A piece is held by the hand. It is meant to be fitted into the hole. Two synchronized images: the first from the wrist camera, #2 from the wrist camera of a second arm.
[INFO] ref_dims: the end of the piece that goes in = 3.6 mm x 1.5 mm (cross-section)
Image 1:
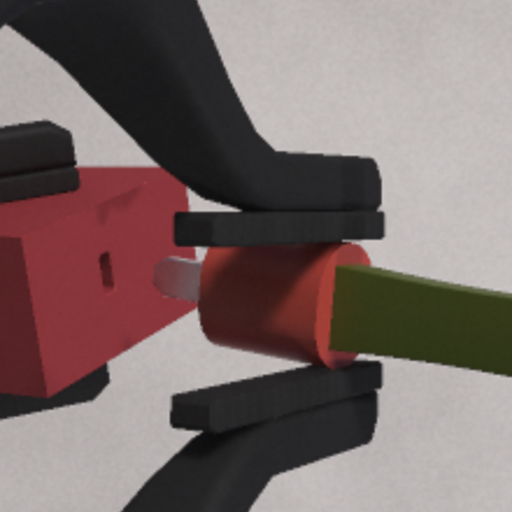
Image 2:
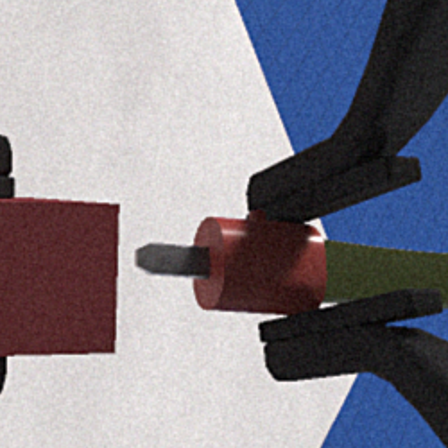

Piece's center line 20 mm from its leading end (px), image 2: [303, 270]
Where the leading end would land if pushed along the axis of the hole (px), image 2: [80, 257]
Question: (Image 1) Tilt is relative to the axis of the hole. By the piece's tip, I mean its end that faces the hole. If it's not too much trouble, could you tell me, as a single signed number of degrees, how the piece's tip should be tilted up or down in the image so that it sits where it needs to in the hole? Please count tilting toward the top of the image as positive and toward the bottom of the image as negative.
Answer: -5.1°
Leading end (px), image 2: [136, 257]
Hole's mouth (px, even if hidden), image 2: [75, 262]
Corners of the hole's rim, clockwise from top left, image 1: [99, 256], [110, 251], [116, 289], [105, 294]
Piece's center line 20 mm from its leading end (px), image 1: [341, 305]
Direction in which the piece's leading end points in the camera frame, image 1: [-0.82, -0.10, 0.56]
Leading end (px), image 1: [156, 274]
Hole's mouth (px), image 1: [108, 273]
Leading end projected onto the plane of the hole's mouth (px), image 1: [98, 271]
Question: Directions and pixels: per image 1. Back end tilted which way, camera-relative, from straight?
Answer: Toward the camera.
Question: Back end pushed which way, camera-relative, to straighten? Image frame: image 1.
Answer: Away from the camera.
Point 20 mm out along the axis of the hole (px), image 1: [292, 283]
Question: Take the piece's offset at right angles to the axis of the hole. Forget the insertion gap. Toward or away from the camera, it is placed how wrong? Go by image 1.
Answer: Too much toward the camera
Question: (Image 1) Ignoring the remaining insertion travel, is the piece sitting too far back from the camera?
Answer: No.
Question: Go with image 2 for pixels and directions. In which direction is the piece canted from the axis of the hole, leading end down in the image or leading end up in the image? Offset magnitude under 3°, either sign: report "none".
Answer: Up
